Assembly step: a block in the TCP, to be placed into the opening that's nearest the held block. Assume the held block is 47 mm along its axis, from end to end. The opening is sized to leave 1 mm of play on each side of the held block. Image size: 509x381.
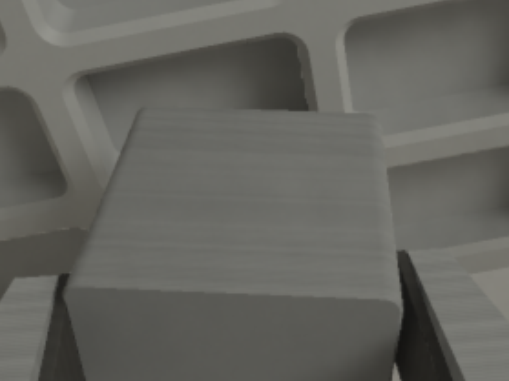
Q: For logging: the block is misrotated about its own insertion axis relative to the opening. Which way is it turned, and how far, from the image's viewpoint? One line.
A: clockwise 10 degrees
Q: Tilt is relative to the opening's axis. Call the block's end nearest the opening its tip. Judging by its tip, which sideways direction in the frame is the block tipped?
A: Right
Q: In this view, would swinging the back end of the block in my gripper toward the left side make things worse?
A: Yes
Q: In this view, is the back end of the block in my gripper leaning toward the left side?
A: Yes
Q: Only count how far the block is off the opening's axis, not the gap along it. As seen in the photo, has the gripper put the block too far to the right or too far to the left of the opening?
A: It has put it too far to the right.
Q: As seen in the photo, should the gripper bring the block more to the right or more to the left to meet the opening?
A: It should bring it more to the left.
